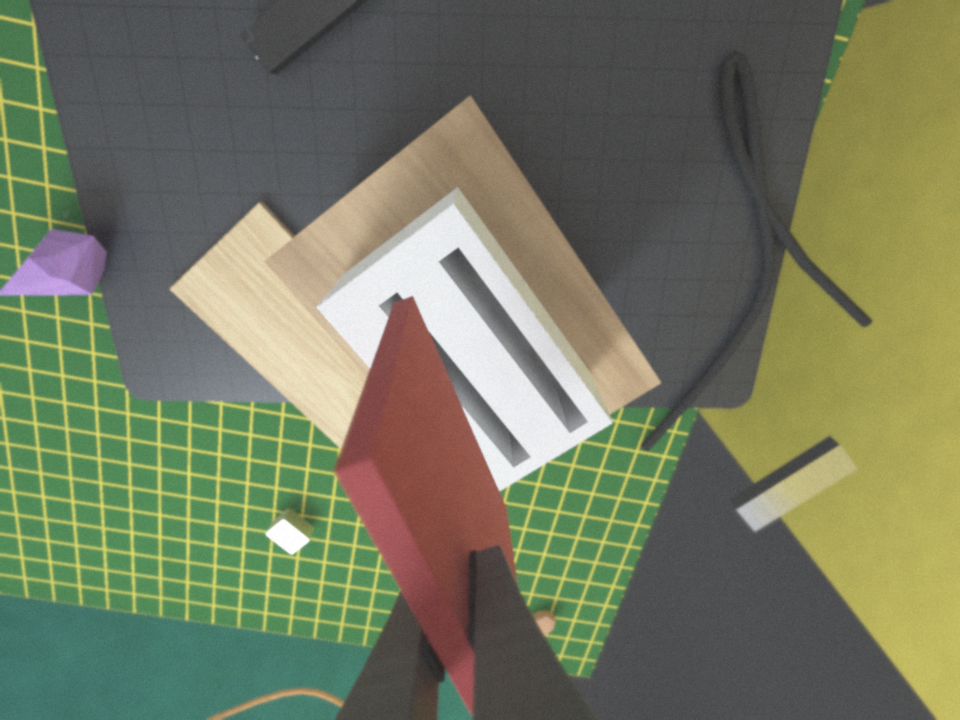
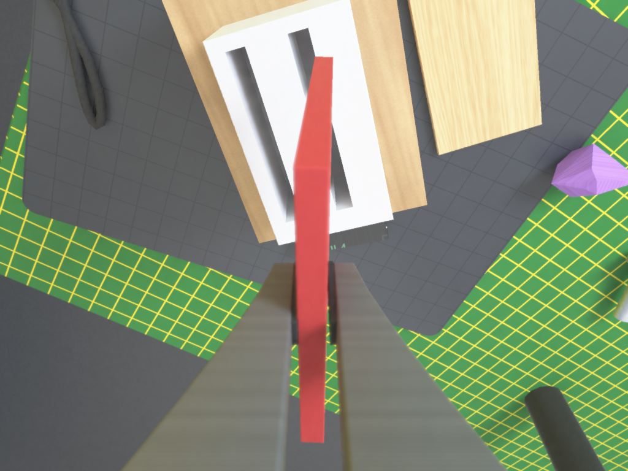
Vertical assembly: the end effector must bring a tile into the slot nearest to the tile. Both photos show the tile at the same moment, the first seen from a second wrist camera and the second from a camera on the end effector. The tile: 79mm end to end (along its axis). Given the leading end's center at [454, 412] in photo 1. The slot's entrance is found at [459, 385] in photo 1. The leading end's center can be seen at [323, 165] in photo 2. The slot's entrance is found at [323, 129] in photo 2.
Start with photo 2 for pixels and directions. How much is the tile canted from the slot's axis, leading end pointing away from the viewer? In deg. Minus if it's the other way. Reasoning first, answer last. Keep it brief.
Leading end at [323, 165]
50 mm back along its center line: [317, 249]
If it were straight, that would be at [326, 247]
The difference has a component of 1.8 px away from the viewer
At about 3.38 px/mm, that's 1.8 / 3.38 = 0.5 mm
Its rear end leans asin(0.5 / 50) = 1° that way, so its leading end points toward the viewer
Final answer: -1
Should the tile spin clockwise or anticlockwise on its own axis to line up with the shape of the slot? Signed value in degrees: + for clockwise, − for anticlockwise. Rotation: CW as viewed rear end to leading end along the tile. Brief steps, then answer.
Across its leading end, its midline runs from [315, 165] to [330, 165]
Matched to the slot, that would run from [315, 166] to [330, 163]
So it's rolled about 15° clockwise
Final answer: -15
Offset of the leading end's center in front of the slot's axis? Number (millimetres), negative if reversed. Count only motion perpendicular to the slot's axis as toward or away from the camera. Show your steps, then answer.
Photo 2: leading end at [323, 165], slot at [323, 129]
Photo 1: leading end at [454, 412], slot at [459, 385]
Let g be the gap along the axis, d the offset away from photo 2's camera, and s the offset to the right in photo 2
s ≈ -0.9 mm
In photo 2 it looks 11.7 mm out along the axis: 0.32 g + 0.95 d + 0.01 s = 11.7
In photo 1 it looks 7.5 mm out along the axis: 0.43 g - 0.8 d + 0.42 s = 7.5
Solving: g = 25.4 mm, d = 3.8 mm
Final answer: -3.8
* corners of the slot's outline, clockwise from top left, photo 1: [378, 305], [397, 291], [531, 457], [513, 468]
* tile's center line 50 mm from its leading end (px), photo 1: [455, 527]
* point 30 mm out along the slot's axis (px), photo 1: [456, 433]
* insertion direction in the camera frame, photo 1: [-0.01, -0.39, 0.92]
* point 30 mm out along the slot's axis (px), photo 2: [325, 160]
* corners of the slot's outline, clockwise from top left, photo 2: [287, 33], [308, 27], [353, 206], [336, 210]
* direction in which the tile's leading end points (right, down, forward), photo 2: [0.04, -0.55, 0.84]
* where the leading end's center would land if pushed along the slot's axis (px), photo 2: [321, 139]
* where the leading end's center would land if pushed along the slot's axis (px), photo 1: [456, 374]
